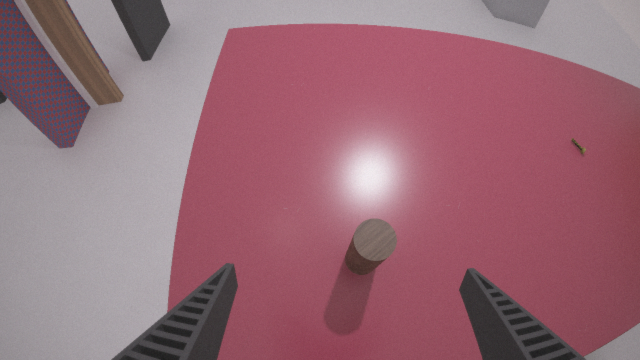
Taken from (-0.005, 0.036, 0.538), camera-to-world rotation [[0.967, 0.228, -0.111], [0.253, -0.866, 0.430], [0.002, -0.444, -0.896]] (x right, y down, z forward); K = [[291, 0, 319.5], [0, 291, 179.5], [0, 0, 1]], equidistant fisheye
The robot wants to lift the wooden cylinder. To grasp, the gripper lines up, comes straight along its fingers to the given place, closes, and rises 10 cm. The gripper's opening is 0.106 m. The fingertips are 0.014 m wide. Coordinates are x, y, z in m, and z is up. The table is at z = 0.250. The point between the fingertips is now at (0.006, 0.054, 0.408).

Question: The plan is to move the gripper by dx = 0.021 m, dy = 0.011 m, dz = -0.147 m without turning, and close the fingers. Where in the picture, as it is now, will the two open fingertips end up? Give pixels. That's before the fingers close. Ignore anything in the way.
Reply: (303, 291) and (414, 292)

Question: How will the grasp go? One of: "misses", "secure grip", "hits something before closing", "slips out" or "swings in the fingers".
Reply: misses
